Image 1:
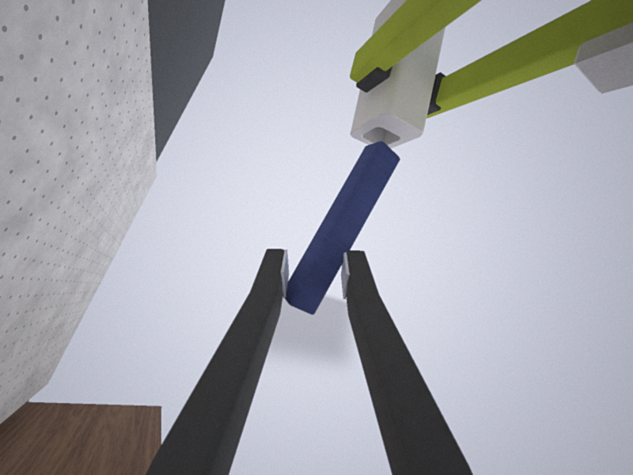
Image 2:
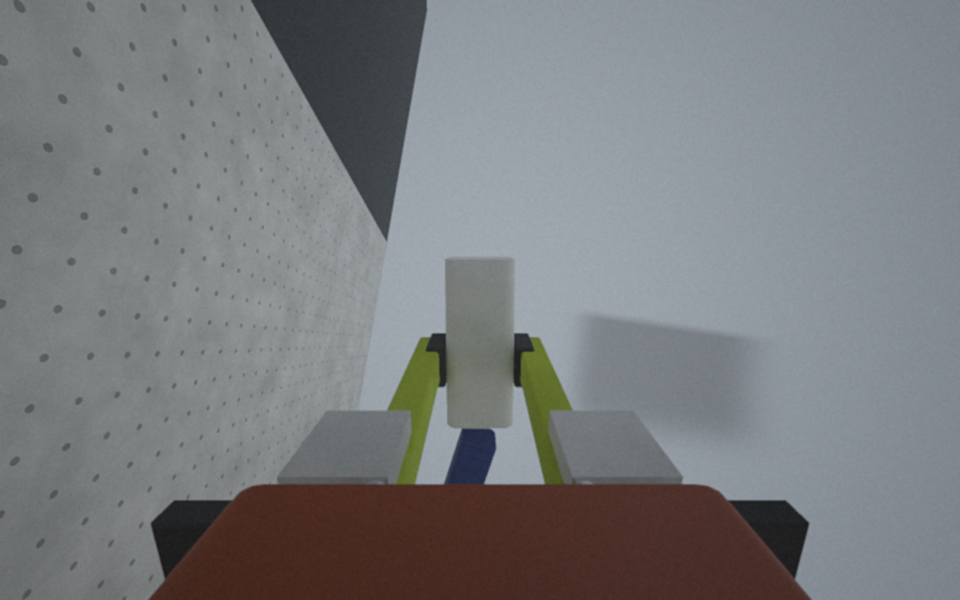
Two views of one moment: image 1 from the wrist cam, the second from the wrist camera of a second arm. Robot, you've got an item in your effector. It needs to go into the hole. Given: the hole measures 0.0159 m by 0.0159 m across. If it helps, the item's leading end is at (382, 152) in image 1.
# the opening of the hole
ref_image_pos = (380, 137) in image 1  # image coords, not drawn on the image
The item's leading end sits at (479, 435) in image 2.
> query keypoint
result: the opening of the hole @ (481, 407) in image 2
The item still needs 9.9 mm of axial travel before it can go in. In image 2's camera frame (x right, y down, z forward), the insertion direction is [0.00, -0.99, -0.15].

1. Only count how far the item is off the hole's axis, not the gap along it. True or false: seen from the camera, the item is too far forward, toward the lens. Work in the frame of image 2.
True

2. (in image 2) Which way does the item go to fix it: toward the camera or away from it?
Away from the camera, 6 mm.

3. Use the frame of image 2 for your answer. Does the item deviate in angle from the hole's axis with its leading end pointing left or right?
right

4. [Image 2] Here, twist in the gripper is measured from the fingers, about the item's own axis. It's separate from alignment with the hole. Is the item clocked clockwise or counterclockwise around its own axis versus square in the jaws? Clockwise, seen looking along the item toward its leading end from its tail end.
clockwise

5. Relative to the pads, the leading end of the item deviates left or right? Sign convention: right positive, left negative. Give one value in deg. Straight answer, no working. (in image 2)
28

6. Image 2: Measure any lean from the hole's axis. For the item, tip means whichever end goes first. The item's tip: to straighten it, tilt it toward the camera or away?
Away, by 5°.

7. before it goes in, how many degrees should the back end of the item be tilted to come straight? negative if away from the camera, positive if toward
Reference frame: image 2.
+5°

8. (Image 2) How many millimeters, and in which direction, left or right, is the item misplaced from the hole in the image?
1 mm, left
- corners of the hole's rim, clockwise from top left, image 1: (360, 136), (378, 126), (402, 138), (382, 147)
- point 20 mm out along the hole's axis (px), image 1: (372, 173)
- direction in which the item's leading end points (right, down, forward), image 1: [0.49, -0.87, 0.07]
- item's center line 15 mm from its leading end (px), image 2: (469, 464)
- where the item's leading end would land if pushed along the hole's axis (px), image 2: (479, 413)
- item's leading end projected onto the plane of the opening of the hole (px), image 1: (386, 133)

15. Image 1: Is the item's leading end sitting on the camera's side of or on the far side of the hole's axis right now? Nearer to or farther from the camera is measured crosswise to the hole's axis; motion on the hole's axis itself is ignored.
camera's side
